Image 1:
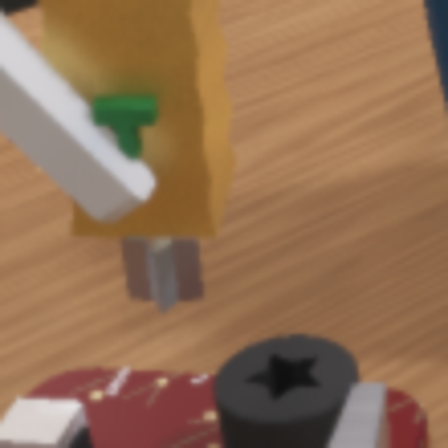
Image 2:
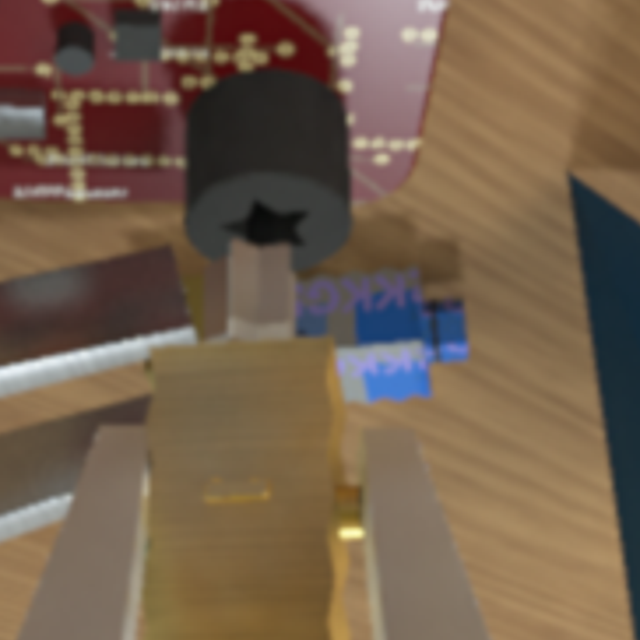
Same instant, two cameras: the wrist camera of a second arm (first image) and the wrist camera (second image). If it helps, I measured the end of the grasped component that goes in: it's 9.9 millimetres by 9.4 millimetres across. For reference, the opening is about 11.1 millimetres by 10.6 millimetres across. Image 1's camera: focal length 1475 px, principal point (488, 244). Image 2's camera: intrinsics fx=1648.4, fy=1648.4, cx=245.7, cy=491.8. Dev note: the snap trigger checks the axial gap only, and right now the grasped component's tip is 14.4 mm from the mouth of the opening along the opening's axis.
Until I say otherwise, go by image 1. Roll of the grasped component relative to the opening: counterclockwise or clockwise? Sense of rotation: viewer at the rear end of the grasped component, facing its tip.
counterclockwise

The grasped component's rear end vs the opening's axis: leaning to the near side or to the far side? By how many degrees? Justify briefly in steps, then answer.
If it were straight, the grasped component would be seen about 58° from end-on
It's seen about 55° from end-on
Its rear end leans 58 - 55 = 3° to the near side, so its tip points to the far side
So: 3° to the near side
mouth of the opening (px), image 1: (285, 375)
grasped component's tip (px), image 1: (168, 292)
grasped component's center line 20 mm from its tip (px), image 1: (152, 159)
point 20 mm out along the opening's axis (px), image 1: (266, 251)
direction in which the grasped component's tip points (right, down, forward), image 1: [-0.02, 0.84, 0.55]
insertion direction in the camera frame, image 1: [0.05, 0.85, 0.53]
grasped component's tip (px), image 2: (253, 261)
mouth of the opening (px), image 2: (268, 228)
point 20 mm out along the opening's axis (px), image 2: (269, 373)
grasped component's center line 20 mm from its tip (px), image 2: (251, 431)
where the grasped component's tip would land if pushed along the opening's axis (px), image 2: (252, 153)
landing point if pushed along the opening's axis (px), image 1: (185, 379)

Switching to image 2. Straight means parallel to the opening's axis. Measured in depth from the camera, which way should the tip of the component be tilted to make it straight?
Away from the camera

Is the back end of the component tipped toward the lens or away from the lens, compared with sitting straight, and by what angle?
Away from the lens, 4°

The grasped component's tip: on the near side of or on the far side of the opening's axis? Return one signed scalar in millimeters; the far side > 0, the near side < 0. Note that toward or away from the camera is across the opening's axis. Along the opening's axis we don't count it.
-13.5

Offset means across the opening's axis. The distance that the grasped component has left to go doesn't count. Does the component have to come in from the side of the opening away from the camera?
No
